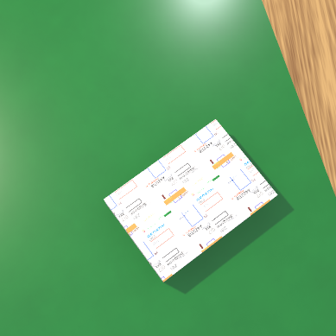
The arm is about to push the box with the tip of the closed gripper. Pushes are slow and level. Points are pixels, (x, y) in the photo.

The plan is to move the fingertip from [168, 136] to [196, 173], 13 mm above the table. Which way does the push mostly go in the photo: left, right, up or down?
down

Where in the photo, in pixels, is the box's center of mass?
[189, 199]

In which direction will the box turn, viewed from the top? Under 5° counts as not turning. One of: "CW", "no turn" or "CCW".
CW
